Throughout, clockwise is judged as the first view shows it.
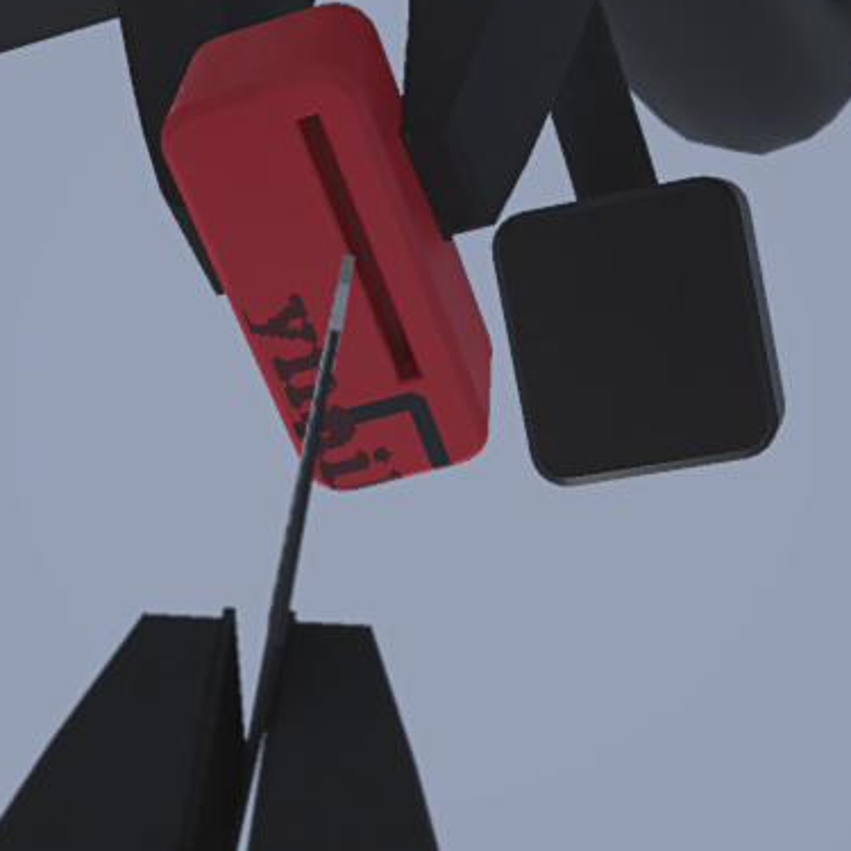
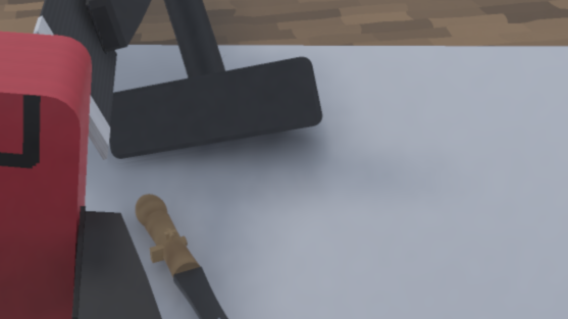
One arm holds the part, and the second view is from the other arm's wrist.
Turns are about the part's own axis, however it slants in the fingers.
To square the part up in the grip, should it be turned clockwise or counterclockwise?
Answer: Counterclockwise
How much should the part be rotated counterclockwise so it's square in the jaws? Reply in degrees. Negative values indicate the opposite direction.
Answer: 11
